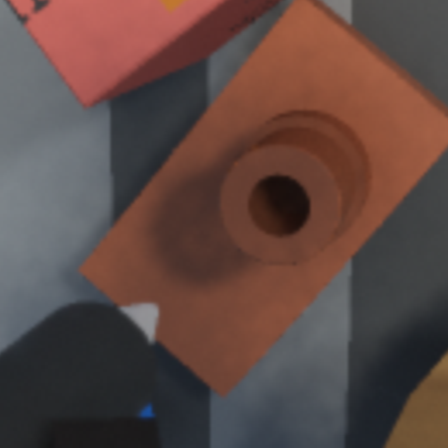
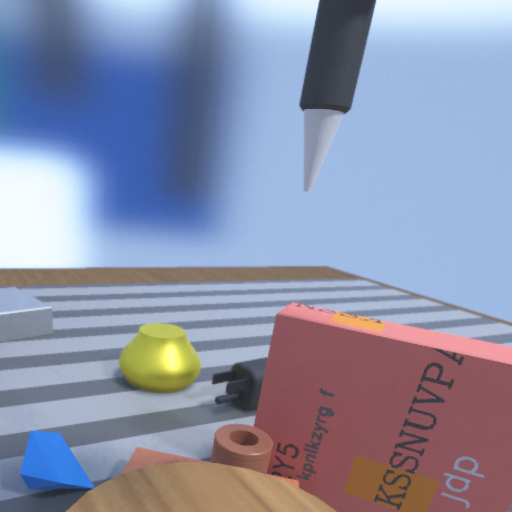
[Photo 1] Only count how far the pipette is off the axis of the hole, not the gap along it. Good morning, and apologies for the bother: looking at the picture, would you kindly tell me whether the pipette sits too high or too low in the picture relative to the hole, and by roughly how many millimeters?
Too high, by 5.1 mm
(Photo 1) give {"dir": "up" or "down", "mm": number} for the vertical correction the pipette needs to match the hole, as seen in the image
{"dir": "down", "mm": 5.1}
